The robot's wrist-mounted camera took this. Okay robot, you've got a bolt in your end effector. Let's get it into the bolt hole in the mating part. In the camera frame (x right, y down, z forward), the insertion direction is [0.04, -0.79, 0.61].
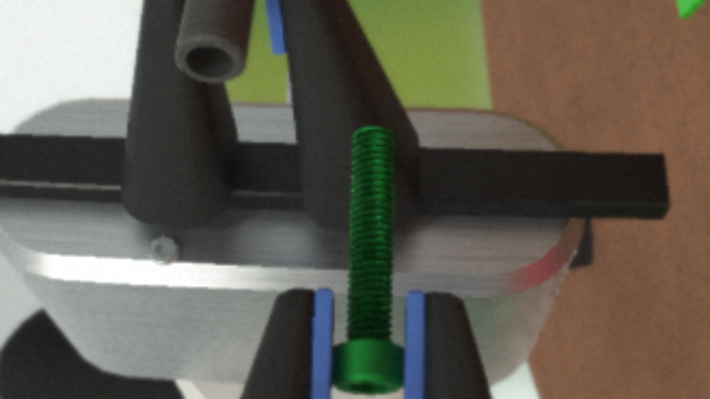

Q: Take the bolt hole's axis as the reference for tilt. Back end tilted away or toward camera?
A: away

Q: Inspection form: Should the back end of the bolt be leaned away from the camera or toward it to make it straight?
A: The back end should be leaned 8° toward the camera.

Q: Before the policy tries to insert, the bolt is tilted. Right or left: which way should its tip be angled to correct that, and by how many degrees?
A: Right, 2 degrees

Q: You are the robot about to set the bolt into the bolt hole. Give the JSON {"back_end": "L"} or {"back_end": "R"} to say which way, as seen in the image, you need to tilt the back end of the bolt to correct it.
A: {"back_end": "L"}

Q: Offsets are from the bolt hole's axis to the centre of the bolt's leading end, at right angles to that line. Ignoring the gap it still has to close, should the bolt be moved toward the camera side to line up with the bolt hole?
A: Yes

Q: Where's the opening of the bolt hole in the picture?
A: [209, 62]

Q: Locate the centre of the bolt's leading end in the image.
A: [374, 135]

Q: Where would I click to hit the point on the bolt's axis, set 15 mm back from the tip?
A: [371, 257]

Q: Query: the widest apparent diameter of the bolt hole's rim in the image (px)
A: 48

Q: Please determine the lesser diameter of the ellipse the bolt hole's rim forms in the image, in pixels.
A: 31

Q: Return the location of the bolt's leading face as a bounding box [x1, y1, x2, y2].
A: [353, 125, 394, 145]

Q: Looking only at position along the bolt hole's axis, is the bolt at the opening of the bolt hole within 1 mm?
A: Yes

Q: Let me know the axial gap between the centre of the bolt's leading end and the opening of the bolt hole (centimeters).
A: 0.09

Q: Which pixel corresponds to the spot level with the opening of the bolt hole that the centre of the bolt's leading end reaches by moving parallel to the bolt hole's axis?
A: [374, 129]
